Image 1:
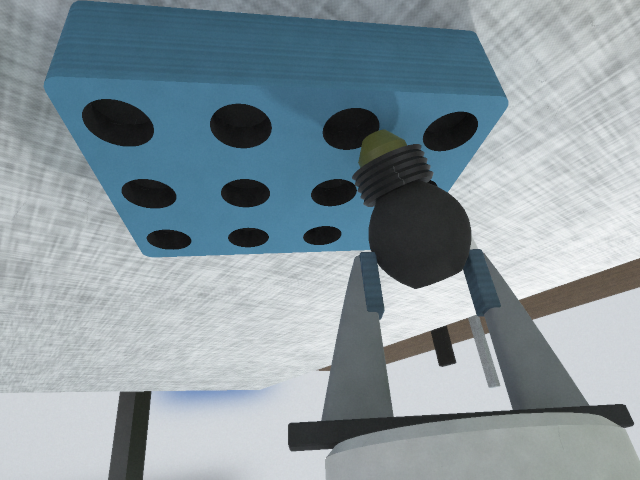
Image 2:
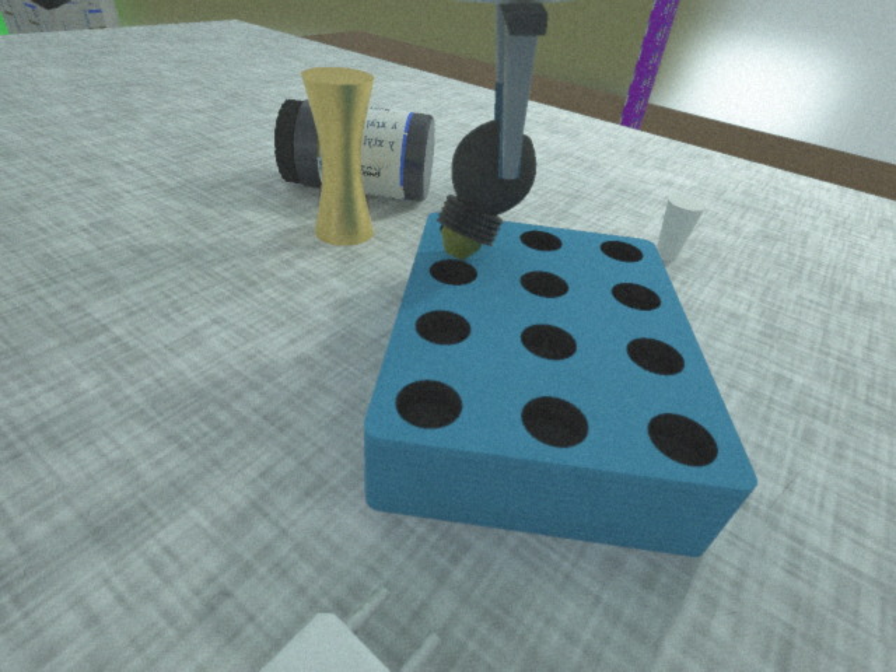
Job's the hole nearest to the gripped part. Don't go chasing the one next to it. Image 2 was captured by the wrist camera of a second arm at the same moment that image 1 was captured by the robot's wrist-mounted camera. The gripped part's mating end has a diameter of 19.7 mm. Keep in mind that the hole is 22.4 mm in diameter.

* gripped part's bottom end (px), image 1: (374, 136)
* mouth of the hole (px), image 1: (351, 130)
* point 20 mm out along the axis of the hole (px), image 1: (358, 170)
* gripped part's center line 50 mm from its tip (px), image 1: (427, 255)
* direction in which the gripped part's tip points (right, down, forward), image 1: [-0.38, -0.92, 0.10]
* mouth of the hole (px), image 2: (453, 271)
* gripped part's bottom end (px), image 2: (454, 254)
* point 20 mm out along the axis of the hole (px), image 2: (457, 232)
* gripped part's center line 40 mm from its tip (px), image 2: (491, 173)
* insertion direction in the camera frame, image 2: [-0.09, 0.78, 0.63]
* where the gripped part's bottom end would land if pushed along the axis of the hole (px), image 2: (453, 262)
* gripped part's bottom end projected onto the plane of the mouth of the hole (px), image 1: (372, 129)

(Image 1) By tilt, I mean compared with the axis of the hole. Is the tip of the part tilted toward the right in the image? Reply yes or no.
no

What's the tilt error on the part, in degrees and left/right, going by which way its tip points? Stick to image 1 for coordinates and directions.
11° left

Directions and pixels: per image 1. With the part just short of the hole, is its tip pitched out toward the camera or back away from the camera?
Out toward the camera

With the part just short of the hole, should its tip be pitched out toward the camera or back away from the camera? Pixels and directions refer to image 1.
Back away from the camera

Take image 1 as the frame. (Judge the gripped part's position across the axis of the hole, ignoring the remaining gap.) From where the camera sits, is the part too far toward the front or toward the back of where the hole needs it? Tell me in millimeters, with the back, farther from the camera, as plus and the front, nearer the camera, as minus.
+2.4 mm

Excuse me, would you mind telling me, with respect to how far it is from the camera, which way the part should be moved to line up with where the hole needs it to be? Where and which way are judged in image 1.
Nearer the camera

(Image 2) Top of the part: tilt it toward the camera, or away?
Toward

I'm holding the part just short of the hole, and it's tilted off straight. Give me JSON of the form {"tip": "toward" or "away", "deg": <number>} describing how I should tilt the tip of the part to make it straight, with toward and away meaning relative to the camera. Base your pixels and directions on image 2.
{"tip": "away", "deg": 20}
